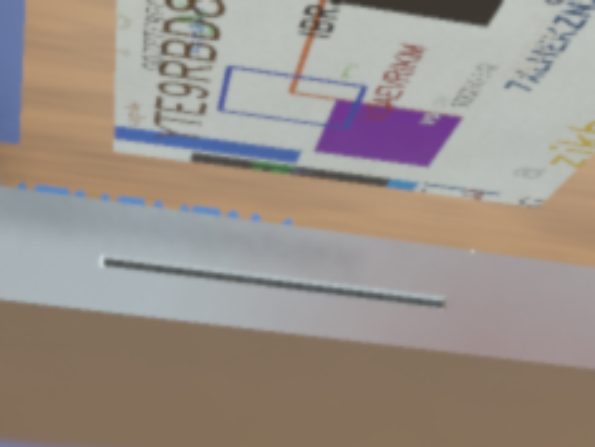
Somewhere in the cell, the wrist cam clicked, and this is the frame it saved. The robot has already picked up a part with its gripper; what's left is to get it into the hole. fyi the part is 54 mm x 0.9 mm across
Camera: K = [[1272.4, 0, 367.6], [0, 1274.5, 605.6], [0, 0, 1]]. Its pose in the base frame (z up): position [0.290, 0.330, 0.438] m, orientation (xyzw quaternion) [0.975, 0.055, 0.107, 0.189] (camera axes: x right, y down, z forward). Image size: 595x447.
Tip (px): (332, 177)
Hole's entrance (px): (278, 282)
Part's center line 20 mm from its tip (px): (364, 114)
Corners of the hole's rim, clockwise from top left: (110, 257), (436, 298), (437, 305), (110, 264)
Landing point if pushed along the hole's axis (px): (276, 336)
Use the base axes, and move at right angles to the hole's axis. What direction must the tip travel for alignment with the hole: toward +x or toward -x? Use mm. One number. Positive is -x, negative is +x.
-0.2
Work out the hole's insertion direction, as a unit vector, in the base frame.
[0.00, -0.63, -0.78]
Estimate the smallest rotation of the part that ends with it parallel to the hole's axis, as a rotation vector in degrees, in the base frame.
[-16, 1, -1]
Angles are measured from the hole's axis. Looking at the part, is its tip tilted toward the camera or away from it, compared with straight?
away
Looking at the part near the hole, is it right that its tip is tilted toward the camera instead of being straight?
No
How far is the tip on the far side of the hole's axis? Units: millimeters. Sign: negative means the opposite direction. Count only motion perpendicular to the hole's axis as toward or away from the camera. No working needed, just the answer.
-9.3
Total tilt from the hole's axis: 15.7°
